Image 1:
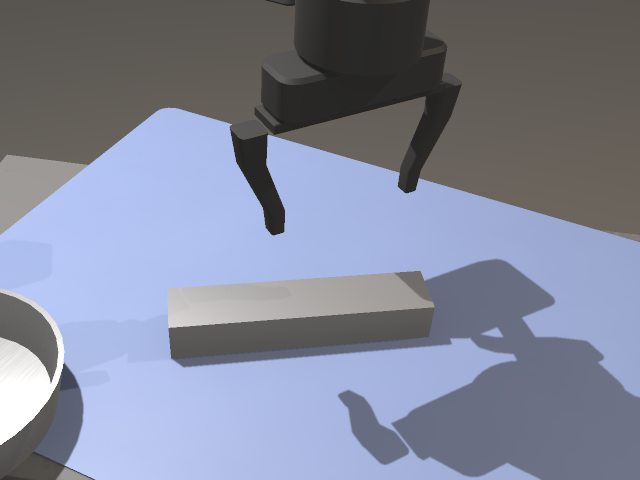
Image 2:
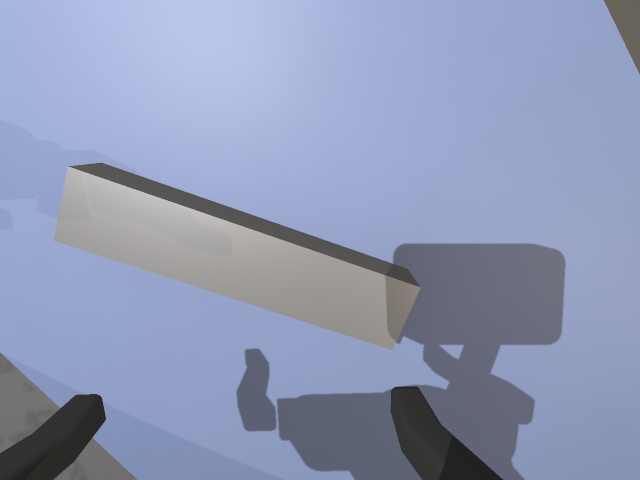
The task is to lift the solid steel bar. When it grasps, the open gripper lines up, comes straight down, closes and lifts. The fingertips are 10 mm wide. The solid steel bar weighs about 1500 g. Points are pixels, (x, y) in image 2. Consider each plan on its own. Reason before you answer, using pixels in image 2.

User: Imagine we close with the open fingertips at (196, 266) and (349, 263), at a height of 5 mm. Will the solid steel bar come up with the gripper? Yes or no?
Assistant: Way in: a finger hits the solid steel bar at (181, 274).
Answer: No

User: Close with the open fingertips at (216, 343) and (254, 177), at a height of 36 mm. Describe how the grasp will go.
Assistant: Way in: clear.
Between the pads: nothing. They close 7 mm short of it.
Answer: The fingers miss it, and close on air.
